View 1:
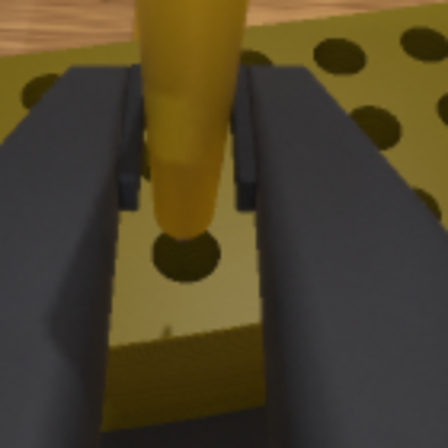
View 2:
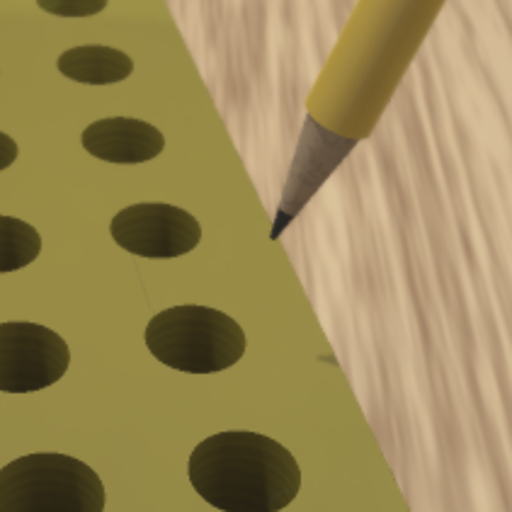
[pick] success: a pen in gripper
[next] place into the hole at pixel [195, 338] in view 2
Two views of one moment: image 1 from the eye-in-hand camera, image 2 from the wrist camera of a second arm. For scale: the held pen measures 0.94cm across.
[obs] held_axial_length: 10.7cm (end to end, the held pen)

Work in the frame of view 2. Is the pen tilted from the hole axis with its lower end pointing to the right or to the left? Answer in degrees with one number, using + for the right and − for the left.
-18
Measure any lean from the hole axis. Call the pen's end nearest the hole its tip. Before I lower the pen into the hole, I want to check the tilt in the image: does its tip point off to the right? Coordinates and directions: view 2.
No
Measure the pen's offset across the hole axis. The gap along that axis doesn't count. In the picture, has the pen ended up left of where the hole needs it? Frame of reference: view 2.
No
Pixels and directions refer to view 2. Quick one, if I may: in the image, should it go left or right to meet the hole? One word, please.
left
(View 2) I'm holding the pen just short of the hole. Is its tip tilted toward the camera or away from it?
Toward the camera.
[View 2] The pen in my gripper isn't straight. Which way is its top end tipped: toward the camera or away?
Away from the camera.
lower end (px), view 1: (182, 241)
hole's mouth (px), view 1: (185, 253)
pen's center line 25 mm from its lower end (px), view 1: (184, 201)
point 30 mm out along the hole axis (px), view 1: (187, 164)
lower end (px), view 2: (272, 237)
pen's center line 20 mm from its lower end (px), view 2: (337, 119)
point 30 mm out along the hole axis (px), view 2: (213, 161)
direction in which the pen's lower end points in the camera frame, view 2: [-0.36, 0.81, 0.46]
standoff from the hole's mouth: 19 mm
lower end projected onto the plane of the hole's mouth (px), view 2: (258, 343)
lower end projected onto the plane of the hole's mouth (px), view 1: (182, 290)
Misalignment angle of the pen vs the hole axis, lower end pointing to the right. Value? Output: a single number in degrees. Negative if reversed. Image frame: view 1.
-1
